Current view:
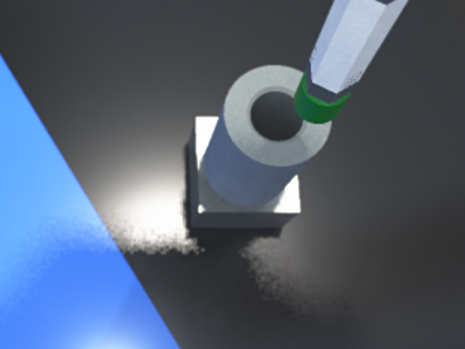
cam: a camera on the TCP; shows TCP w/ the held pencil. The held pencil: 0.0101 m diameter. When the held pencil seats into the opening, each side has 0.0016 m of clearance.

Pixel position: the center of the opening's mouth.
[277, 114]
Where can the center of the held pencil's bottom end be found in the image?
[316, 103]
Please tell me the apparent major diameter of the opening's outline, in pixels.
54 px
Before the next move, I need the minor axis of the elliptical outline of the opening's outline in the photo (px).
49 px
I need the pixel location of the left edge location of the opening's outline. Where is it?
[250, 114]
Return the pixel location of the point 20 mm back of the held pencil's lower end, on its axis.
[335, 66]
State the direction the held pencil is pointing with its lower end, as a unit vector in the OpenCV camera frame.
[0.07, 0.30, 0.95]
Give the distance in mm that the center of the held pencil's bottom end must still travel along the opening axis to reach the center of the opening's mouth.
22.7 mm
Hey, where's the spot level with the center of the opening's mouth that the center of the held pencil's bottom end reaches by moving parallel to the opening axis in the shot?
[292, 136]
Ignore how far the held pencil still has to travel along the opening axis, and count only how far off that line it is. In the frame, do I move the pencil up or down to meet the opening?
up
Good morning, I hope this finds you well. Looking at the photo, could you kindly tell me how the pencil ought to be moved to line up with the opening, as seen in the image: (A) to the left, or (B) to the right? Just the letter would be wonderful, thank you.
A
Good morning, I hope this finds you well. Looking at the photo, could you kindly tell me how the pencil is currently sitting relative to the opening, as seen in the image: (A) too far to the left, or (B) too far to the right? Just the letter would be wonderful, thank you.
B
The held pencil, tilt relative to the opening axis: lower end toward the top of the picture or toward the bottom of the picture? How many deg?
Down, 1°
